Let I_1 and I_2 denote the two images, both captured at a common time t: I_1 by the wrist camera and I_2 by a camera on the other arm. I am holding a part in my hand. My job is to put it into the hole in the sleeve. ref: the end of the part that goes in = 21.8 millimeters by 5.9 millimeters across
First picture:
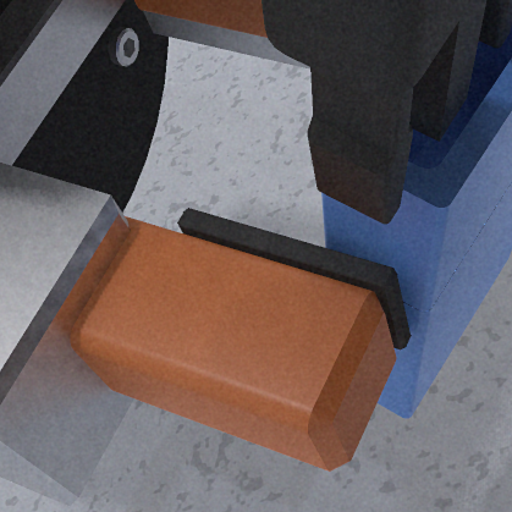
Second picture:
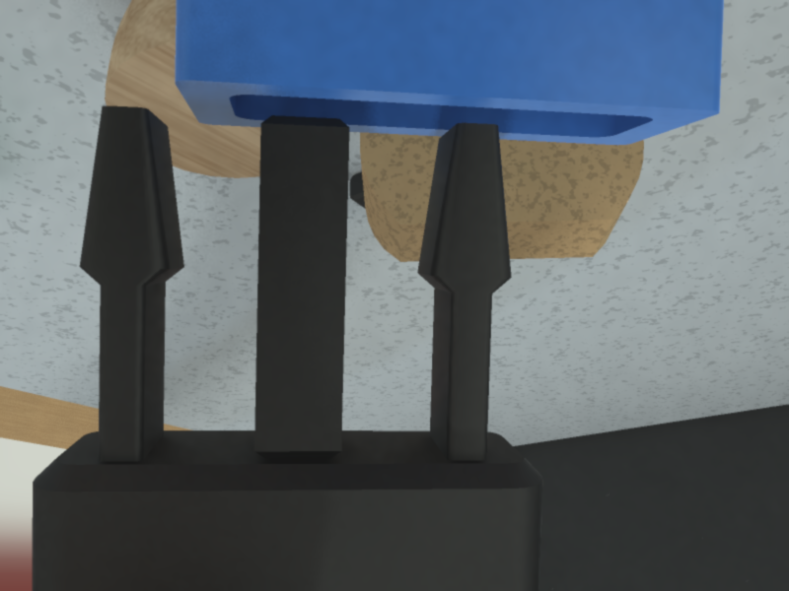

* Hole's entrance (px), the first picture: (468, 47)
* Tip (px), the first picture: (416, 106)
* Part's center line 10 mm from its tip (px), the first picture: (428, 11)
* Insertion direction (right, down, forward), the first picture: [-0.01, 0.36, 0.93]
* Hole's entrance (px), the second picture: (439, 118)
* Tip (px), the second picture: (305, 125)
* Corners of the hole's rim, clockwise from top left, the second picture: (227, 93), (661, 117), (607, 138), (236, 119)
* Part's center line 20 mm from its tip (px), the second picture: (297, 495)
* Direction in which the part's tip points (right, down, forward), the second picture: [0.03, -1.00, -0.05]
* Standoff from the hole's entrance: 0.8 mm
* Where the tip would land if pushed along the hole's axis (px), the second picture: (306, 109)
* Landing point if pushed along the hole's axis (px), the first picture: (416, 113)

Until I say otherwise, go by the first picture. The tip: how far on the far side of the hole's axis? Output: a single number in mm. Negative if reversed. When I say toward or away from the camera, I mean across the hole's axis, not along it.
-6.6

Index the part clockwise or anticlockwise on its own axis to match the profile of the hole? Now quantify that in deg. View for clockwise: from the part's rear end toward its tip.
Clockwise, 1.7°

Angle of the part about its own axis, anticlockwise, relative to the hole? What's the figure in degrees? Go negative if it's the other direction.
1.7

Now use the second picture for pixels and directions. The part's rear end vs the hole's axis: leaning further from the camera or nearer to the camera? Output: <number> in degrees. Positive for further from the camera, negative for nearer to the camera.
0.9

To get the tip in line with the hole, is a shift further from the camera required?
Yes

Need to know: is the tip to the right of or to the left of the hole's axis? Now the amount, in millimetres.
Left, 7.2 mm
